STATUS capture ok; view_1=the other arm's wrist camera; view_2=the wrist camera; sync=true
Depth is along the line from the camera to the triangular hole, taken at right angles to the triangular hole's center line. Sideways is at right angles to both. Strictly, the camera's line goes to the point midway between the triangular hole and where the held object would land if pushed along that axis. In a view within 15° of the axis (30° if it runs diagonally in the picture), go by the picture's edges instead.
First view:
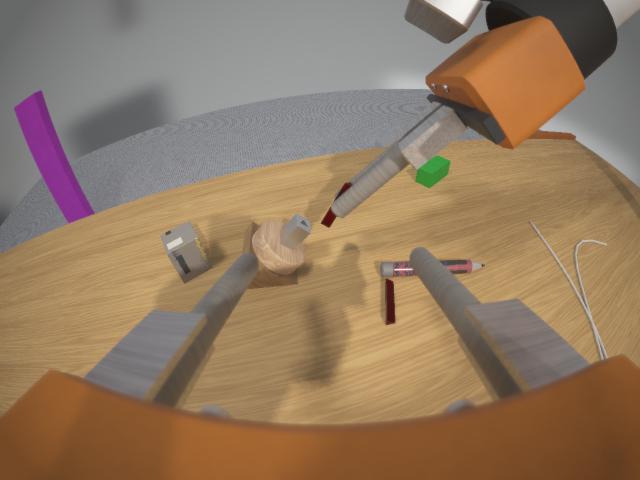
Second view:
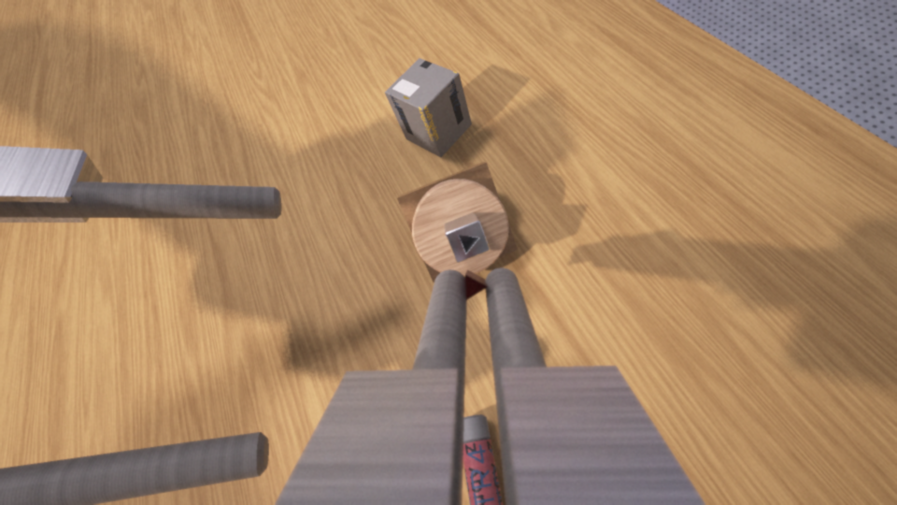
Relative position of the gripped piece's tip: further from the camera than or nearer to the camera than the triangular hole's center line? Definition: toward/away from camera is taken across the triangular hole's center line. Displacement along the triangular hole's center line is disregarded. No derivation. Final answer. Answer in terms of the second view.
further
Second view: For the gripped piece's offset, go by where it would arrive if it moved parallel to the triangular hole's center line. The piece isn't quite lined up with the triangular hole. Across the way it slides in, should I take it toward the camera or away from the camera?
toward
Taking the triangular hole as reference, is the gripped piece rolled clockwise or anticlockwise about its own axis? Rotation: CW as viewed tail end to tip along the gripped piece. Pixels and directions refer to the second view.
clockwise
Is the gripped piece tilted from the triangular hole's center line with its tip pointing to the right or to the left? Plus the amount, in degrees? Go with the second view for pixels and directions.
1 degree right
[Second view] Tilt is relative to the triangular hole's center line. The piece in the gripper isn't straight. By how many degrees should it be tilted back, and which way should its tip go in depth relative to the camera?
16°, tip toward the camera
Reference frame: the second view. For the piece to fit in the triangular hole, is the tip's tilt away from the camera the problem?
Yes
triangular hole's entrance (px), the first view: x=304, y=222
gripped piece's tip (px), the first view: x=325, y=224
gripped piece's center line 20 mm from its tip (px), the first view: x=337, y=204
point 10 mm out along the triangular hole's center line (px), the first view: x=312, y=214
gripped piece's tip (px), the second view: x=473, y=279
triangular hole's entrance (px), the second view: x=467, y=242
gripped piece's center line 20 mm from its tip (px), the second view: x=473, y=282
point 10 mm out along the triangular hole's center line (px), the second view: x=470, y=248
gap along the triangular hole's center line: 1.0 cm
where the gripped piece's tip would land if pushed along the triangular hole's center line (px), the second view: x=471, y=271
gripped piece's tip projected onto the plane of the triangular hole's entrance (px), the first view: x=316, y=232
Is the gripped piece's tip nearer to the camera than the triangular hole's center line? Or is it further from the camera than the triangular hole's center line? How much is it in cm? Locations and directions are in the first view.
0.4 cm further
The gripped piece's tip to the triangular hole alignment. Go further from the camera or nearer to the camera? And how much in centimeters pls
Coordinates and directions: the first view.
0.4 cm nearer
